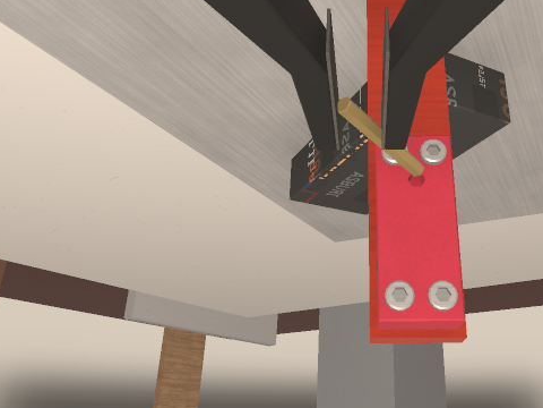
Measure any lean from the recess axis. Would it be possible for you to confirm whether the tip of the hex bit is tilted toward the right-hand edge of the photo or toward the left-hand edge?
It is tilted toward the right-hand edge.
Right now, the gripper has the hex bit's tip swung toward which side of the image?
Right
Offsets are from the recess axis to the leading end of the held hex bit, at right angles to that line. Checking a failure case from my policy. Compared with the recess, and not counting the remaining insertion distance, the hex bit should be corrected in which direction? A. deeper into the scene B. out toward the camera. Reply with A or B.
B
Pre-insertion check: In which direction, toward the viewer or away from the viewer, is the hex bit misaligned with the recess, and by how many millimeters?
Away from the viewer, 1.3 mm
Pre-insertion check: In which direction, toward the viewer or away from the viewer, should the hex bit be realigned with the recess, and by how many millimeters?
Toward the viewer, 1.3 mm
